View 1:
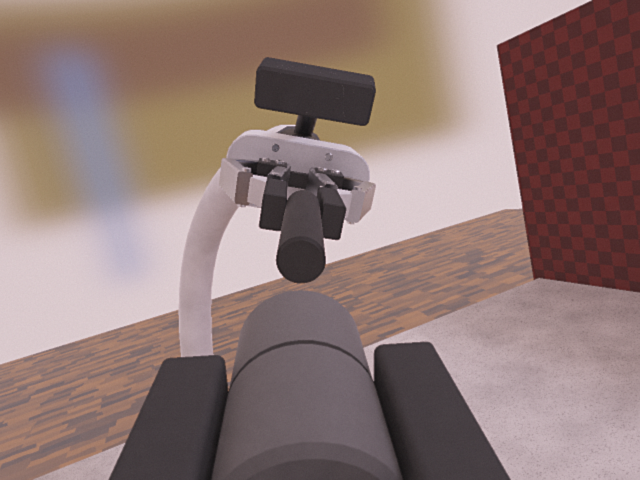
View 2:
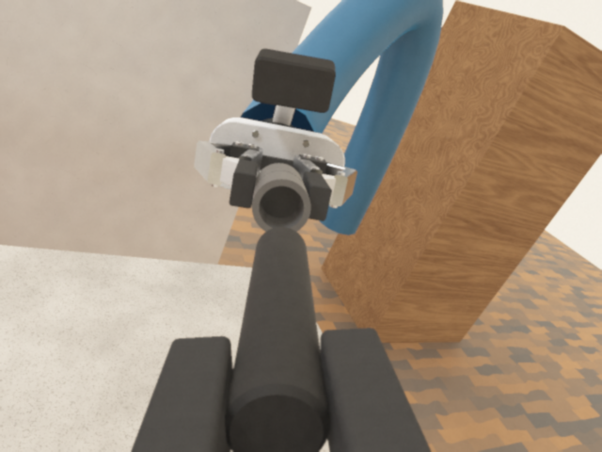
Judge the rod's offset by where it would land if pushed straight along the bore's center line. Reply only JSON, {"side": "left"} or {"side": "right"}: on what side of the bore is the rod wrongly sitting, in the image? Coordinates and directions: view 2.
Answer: {"side": "left"}
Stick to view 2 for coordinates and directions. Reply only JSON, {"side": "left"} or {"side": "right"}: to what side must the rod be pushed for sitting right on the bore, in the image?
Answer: {"side": "right"}
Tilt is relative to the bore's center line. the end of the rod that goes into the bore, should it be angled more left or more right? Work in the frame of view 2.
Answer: left
